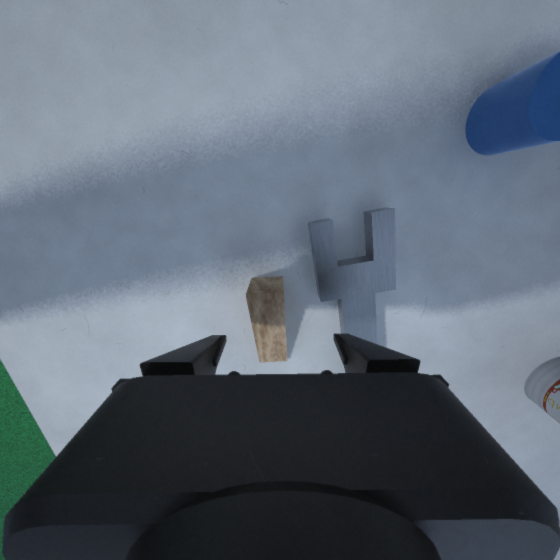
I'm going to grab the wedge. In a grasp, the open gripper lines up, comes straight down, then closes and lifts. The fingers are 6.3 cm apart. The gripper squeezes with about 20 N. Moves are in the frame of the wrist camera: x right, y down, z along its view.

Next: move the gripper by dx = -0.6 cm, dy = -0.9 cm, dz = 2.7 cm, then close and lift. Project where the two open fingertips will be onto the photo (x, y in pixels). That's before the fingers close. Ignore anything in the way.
(227, 315) and (315, 314)

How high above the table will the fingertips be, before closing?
1.1 cm

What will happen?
It's held firmly, and lifts cleanly.

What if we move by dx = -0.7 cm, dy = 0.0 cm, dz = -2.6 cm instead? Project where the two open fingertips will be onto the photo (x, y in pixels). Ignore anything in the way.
(198, 351) and (331, 350)

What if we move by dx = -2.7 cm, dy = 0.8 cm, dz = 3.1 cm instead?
(199, 338) and (285, 337)

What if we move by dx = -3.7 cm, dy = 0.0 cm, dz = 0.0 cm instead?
(163, 337) and (270, 336)

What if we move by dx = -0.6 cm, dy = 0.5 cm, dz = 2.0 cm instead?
(224, 337) and (317, 336)

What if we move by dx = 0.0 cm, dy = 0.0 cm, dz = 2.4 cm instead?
(234, 328) and (325, 327)

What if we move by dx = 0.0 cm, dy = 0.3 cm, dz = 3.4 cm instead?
(237, 330) and (322, 329)

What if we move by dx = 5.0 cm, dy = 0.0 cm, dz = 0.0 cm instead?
(311, 337) and (418, 336)
